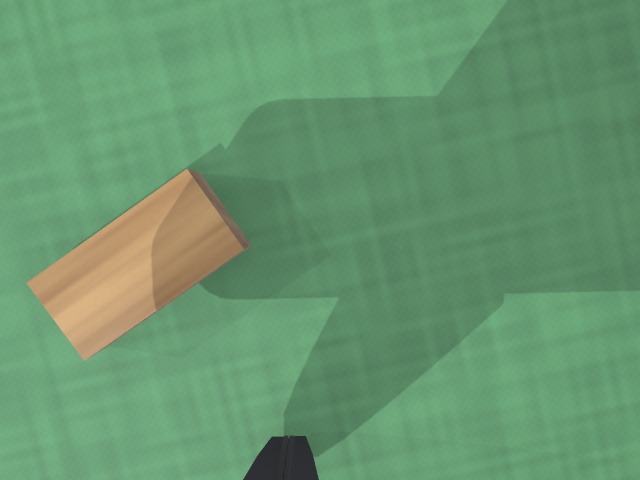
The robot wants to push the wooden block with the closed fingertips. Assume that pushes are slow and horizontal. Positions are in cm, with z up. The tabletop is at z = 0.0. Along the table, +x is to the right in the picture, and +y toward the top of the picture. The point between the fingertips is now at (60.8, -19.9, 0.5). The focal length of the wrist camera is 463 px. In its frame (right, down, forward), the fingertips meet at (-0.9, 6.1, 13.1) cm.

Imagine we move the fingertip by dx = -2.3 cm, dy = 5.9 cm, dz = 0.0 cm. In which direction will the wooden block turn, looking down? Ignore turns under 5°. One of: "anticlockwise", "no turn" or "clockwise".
anticlockwise

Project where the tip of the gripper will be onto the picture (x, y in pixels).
(204, 246)

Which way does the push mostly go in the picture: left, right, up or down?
up

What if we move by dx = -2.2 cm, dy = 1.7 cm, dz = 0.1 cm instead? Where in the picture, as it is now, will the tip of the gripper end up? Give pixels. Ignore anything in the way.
(208, 399)

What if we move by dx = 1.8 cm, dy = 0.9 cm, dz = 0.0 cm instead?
(352, 425)

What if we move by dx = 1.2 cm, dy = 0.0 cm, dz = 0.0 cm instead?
(331, 456)
